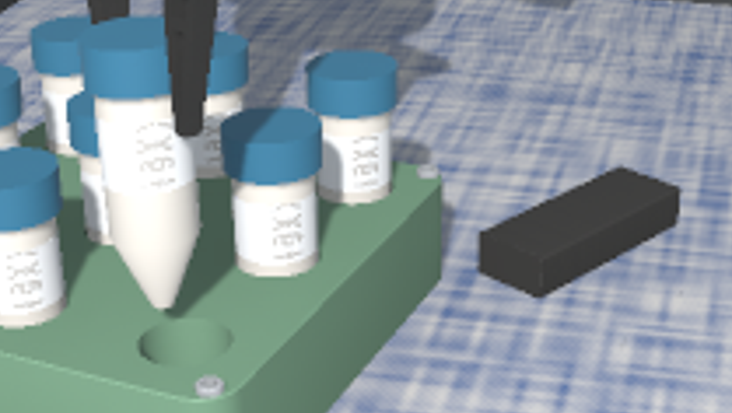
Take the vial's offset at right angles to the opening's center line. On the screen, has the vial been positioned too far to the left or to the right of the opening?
It has been positioned too far to the left.

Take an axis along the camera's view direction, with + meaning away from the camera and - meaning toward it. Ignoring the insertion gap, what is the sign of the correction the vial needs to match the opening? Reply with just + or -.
-
